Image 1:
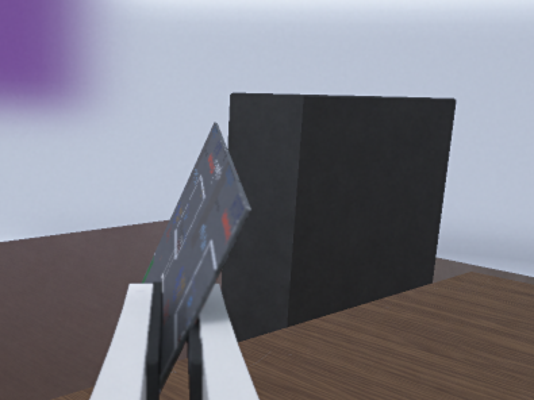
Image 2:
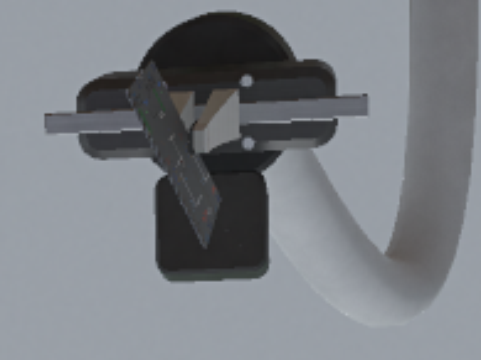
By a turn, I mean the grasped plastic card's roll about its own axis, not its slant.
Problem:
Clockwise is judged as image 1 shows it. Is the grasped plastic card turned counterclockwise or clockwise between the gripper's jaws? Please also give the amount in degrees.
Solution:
23.9 degrees clockwise

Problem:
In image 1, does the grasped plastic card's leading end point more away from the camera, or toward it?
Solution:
Away

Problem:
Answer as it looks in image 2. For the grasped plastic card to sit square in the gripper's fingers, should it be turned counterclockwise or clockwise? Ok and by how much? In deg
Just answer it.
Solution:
23.9 degrees clockwise
